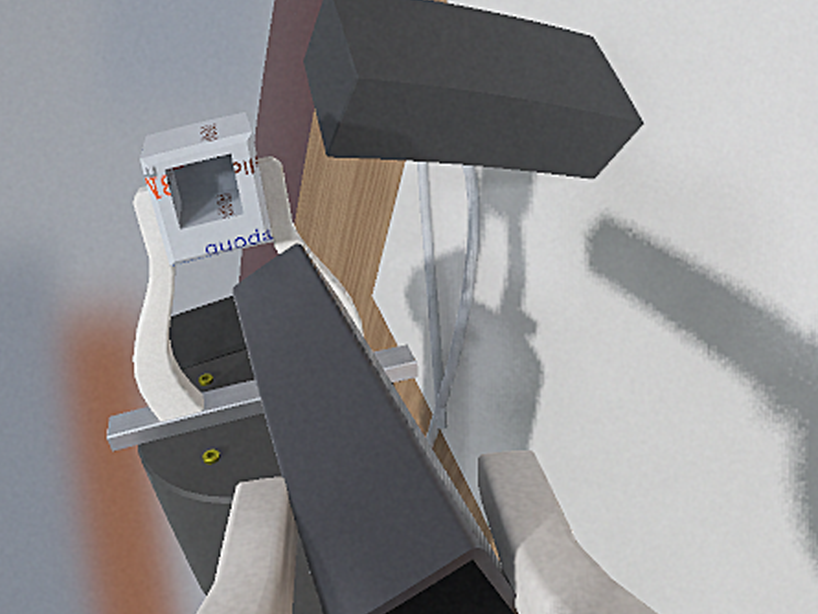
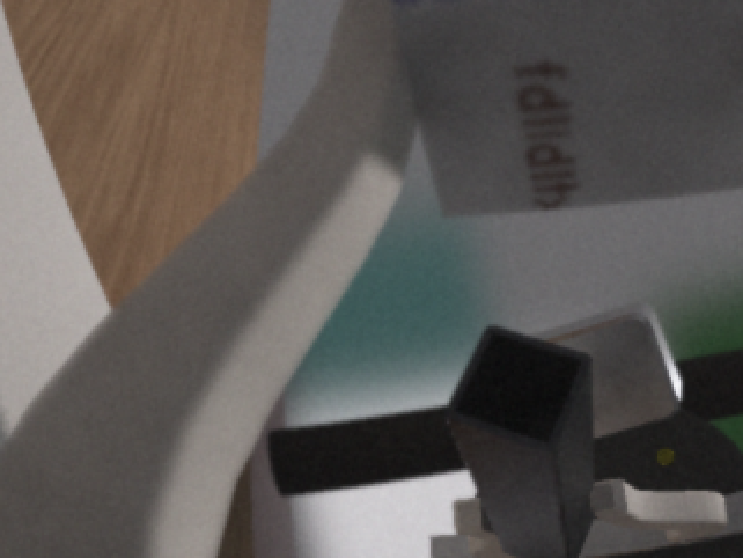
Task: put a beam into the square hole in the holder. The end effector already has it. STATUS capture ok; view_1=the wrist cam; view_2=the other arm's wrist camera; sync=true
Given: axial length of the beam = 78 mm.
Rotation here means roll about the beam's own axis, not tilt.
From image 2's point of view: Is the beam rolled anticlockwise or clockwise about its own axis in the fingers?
clockwise
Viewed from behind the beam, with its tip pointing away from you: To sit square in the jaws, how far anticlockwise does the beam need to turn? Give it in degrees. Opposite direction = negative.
-24
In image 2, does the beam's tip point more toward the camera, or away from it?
toward
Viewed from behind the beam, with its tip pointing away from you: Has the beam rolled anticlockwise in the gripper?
yes
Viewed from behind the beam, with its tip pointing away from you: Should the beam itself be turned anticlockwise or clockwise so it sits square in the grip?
clockwise
